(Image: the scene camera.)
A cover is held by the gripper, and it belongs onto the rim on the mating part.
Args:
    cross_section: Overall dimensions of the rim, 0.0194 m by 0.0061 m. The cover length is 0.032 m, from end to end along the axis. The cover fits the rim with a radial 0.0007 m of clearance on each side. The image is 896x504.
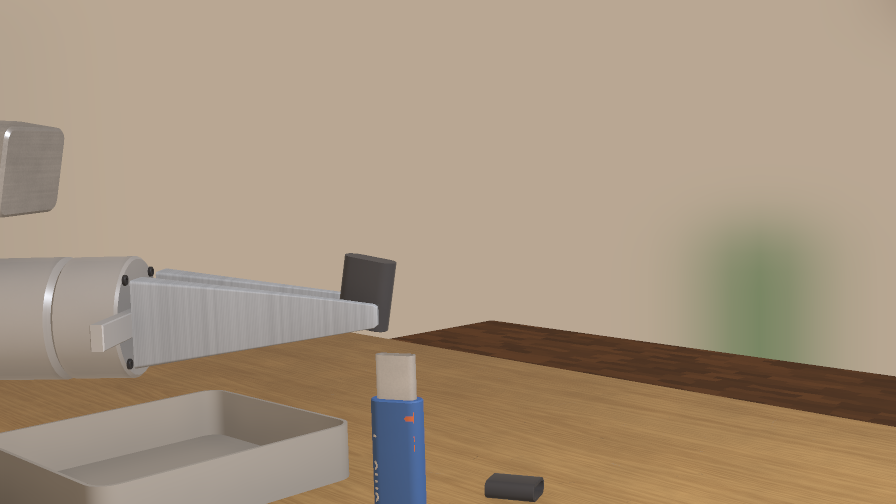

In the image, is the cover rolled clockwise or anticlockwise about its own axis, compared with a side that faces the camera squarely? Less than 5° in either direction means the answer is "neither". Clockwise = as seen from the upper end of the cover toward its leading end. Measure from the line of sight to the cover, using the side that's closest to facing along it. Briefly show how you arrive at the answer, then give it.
Across its leading end, its midline runs from [338, 320] to [386, 331]
Square to the camera, that would run from [335, 323] to [388, 329]
So it's rolled about 23° clockwise
Final answer: clockwise
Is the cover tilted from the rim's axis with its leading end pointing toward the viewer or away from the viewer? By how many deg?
away, 4°
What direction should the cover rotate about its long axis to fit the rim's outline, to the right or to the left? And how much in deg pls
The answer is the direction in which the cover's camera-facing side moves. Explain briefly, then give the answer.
Across its leading end, its midline runs from [338, 320] to [386, 331]
Matched to the rim, that would run from [338, 321] to [386, 331]
So it's rolled about 0°
Final answer: 0°
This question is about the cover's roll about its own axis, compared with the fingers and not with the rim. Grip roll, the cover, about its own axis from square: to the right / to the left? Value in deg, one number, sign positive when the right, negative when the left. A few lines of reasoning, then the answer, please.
Across its leading end, its midline runs from [338, 320] to [386, 331]
Square in the fingers, that would run from [336, 322] to [388, 330]
So it's rolled about 16° to the left
Final answer: -16
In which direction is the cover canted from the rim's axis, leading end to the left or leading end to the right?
left
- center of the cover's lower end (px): [362, 326]
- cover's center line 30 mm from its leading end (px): [370, 263]
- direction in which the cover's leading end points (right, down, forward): [-0.13, 0.98, 0.16]
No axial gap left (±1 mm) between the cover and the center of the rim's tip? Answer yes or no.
no
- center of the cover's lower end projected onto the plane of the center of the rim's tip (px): [363, 353]
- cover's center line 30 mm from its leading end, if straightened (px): [360, 262]
